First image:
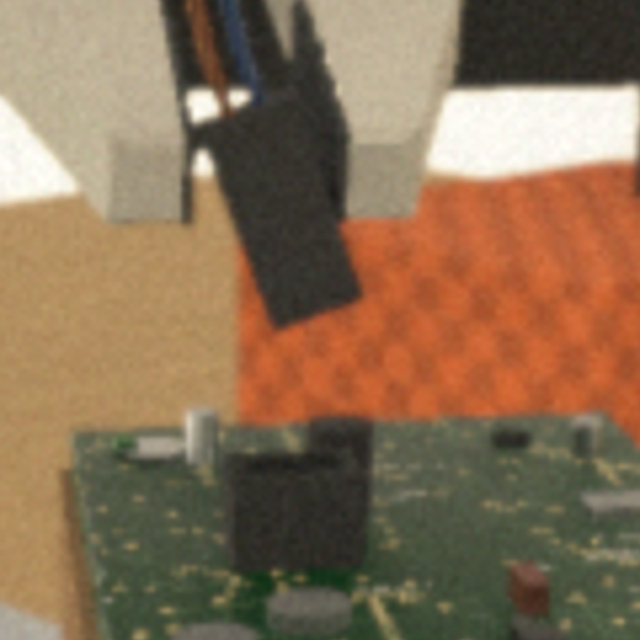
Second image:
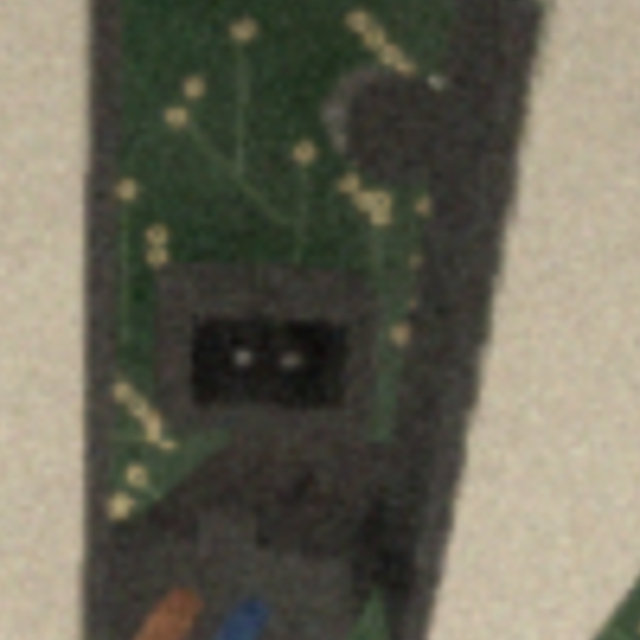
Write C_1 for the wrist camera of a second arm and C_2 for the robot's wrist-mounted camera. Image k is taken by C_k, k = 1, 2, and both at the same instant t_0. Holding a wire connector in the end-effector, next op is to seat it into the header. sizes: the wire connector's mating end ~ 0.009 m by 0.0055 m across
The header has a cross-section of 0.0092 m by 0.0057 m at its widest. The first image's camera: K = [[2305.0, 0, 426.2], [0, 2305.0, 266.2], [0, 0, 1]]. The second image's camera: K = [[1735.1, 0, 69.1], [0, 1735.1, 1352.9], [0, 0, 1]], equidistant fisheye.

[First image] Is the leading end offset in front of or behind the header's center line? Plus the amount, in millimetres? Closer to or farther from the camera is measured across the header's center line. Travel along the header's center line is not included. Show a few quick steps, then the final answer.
The first image: leading end at [316, 310], header at [293, 463]
The second image: leading end at [327, 482], header at [269, 363]
Let g be the gap along the axis, d the offset away from the first image's camera, and s the offset to the right in the first image
s ≈ 2.1 mm
In the first image it looks 14.3 mm out along the axis: 0.96 g + 0.28 d = 14.3
In the second image it looks 7.0 mm out along the axis: 0.24 g - 0.8 d + 0.55 s = 7.0
Solving: g = 15.7 mm, d = -2.6 mm
So: in front, 2.6 mm
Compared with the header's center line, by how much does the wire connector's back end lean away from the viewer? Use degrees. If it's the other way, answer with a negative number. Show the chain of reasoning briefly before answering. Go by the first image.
If it were straight, the wire connector would be seen about 78° from end-on
It's seen about 75° from end-on
Its back end leans 78 - 75 = 3° toward the viewer, so its leading end points away from the viewer
So: -3
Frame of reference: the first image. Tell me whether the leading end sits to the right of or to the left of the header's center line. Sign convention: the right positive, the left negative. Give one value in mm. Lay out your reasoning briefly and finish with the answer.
Leading end at [316, 310], header at [293, 463]
Gap along the axis ≈ 15.6 mm
Pushed straight in, it lands at [315, 471]
Its miss has a component of 22.0 px to the right
Scale that way ≈ 10.47 px/mm
Offset = 22.0 / 10.47 = 2.1 mm
So: 2.1
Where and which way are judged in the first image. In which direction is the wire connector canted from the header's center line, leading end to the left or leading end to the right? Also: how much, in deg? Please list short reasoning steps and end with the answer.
Leading end at [316, 310]
20 mm back along its center line: [244, 112]
If it were straight, that would be at [318, 98]
The difference has a component of 73.7 px to the left
At about 10.92 px/mm, that's 73.7 / 10.92 = 6.7 mm
Its back end leans asin(6.7 / 20) = 20° that way, so its leading end points to the right
So: right, 20 deg
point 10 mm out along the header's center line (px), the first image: [294, 361]
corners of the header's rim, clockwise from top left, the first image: [242, 456], [336, 453], [345, 469], [249, 473]
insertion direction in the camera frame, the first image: [-0.02, 0.98, 0.19]
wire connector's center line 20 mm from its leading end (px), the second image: [220, 605]
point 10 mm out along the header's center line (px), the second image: [287, 401]
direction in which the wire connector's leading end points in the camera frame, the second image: [0.35, -0.68, 0.65]
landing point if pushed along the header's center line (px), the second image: [295, 411]
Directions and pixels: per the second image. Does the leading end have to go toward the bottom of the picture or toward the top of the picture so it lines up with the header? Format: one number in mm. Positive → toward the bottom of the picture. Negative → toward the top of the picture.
-3.0
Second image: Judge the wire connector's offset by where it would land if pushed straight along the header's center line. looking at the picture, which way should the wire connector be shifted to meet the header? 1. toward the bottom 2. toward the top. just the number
2
